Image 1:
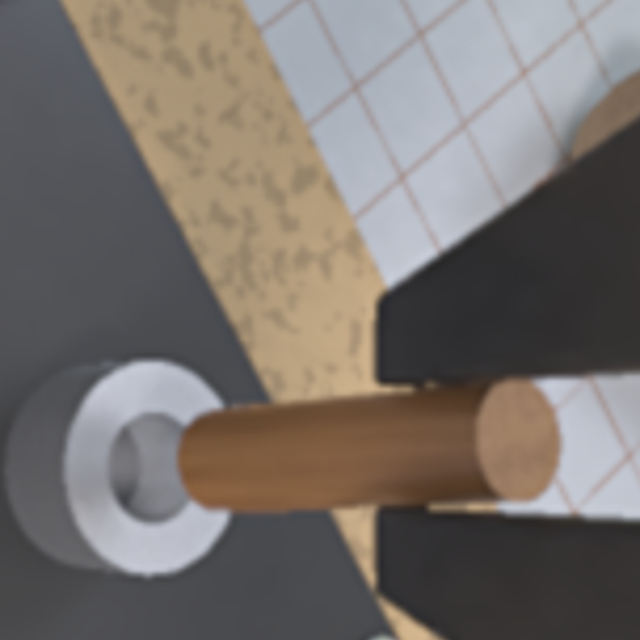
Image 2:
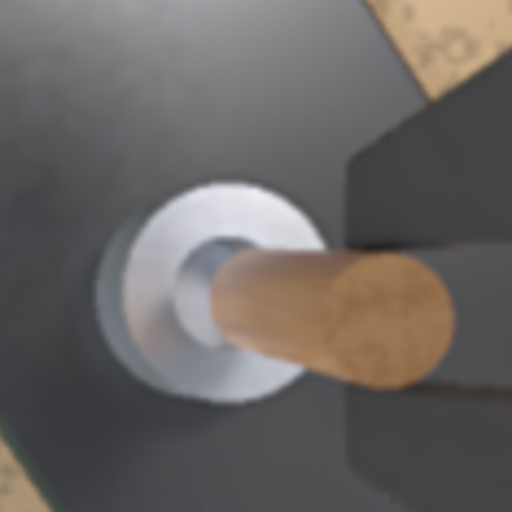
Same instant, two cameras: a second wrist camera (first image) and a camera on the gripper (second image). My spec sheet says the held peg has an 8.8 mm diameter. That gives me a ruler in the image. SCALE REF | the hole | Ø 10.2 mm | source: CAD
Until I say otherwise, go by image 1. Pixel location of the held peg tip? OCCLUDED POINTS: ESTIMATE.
x=216, y=460

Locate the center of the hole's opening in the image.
x=154, y=468

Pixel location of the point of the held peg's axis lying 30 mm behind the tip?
x=501, y=441

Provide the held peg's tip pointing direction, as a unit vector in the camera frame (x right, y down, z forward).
[-0.52, 0.05, 0.85]

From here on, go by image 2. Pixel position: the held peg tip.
x=261, y=300

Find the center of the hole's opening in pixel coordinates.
x=229, y=292

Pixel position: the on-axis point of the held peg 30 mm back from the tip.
x=379, y=319

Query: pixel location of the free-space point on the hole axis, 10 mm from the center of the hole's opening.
x=266, y=291

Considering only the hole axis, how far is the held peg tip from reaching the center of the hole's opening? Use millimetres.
8.9 mm

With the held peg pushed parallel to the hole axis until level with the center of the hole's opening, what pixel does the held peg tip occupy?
x=228, y=300

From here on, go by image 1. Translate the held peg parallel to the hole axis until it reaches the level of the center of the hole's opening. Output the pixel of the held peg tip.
x=154, y=460

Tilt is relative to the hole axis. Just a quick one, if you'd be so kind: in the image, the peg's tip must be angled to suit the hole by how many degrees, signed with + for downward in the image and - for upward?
-3°

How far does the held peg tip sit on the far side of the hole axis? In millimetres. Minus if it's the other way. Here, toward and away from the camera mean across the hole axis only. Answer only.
0.1

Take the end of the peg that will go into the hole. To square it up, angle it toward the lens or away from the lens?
Away from the lens

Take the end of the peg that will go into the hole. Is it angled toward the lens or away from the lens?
Toward the lens

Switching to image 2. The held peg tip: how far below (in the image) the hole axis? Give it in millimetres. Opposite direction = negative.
0.7
